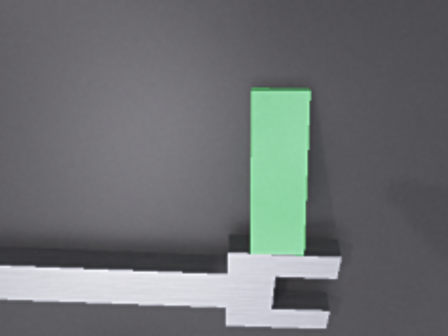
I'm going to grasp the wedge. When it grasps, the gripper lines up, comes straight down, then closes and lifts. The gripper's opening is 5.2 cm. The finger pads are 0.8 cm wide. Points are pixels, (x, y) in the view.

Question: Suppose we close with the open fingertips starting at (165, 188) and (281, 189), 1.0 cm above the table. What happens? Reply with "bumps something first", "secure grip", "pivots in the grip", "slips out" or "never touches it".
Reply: bumps something first
